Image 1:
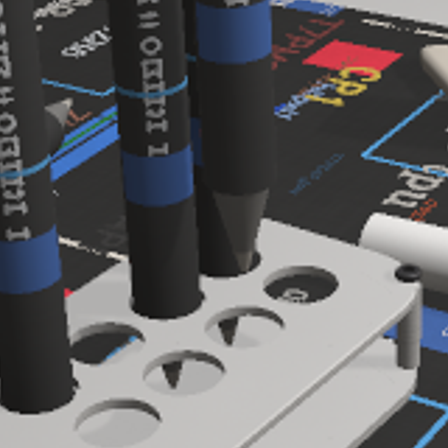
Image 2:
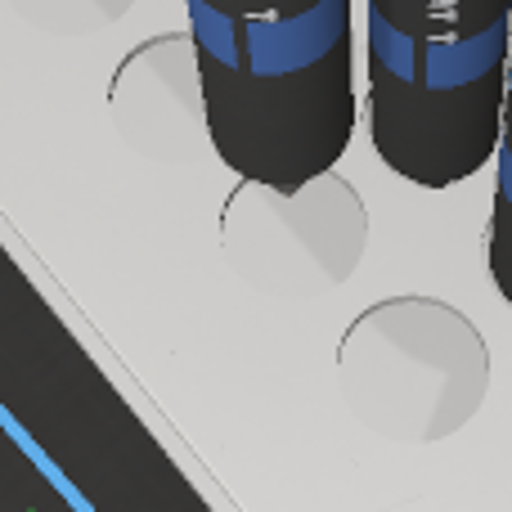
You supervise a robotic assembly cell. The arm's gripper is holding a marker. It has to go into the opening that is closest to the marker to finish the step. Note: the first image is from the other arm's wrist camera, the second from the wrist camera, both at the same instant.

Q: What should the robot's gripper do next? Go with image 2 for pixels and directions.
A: It's lined up and straight, so push it straight in.
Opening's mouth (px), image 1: [244, 326]
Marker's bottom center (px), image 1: [244, 270]
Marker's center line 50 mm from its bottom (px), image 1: [232, 22]
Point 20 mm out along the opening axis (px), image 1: [239, 235]
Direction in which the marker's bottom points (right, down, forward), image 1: [0.03, 0.88, 0.47]
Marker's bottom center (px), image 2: [288, 191]
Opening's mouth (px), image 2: [293, 228]
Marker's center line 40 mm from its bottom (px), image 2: [271, 24]
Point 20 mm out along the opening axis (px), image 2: [286, 157]
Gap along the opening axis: 12.5 mm
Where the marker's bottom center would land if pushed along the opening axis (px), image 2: [292, 234]
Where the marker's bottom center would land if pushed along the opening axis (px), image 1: [247, 326]
